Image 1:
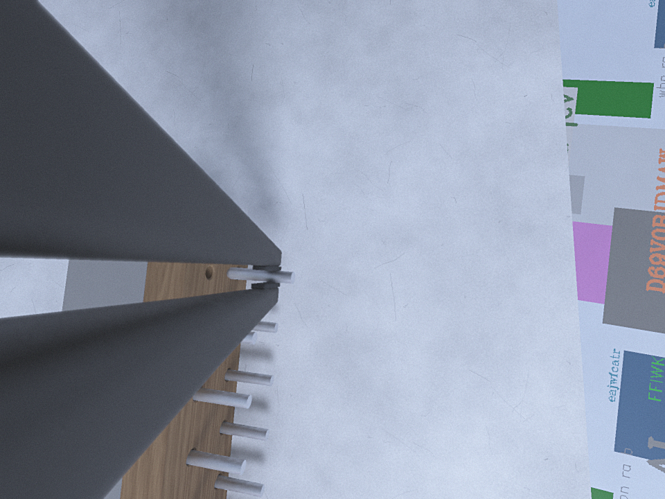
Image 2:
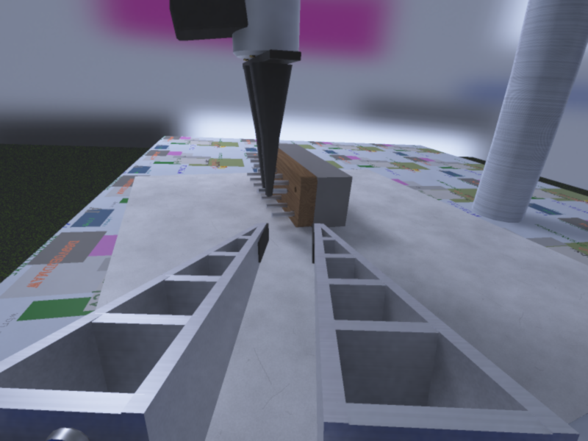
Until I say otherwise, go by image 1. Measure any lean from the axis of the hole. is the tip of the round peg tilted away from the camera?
yes
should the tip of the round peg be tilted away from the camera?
no
